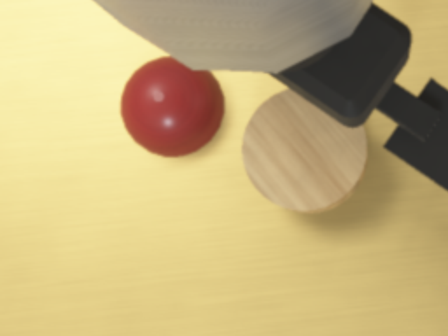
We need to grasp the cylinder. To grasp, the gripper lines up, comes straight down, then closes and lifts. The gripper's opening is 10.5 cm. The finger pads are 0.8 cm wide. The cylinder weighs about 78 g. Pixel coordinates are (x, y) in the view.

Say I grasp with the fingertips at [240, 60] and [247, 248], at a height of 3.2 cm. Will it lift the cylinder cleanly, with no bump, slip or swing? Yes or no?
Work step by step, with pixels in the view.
Way in: clear.
The fingers overlap it by 0.3 cm from their tips.
They meet a corner or a slope.
That's too steep for friction to hold.
Answer: No
